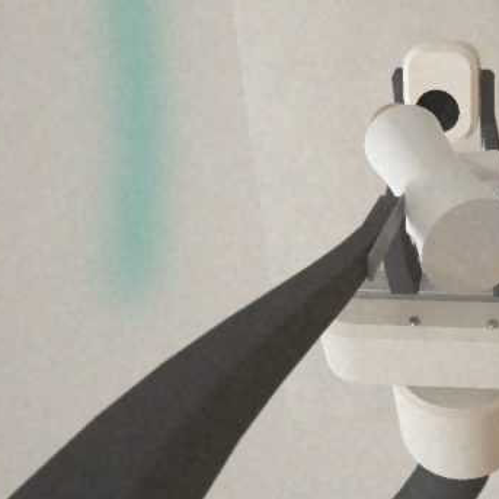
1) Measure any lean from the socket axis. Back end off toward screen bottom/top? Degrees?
Toward screen bottom, 7°

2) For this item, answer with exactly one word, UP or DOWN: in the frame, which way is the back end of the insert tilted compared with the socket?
DOWN

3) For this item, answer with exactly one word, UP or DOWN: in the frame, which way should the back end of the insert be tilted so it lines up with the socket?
UP

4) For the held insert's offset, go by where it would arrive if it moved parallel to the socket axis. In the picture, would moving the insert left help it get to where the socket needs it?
No

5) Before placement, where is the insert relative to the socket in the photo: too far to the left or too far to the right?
It's too far to the left.

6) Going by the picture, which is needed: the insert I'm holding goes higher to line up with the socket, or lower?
lower

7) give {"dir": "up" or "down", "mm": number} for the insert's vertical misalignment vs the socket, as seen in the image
{"dir": "up", "mm": 3}

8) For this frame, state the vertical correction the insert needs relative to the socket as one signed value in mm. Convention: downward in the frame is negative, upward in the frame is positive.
-3 mm

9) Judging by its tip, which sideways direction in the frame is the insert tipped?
Left

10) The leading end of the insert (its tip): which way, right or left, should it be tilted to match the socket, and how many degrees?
Right, 24°
